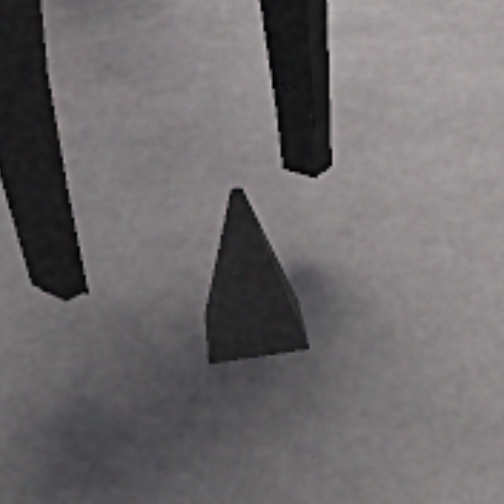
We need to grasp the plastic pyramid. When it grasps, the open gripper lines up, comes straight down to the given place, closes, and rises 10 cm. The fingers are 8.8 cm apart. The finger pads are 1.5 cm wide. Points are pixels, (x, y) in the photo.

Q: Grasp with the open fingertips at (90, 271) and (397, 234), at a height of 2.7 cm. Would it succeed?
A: Yes
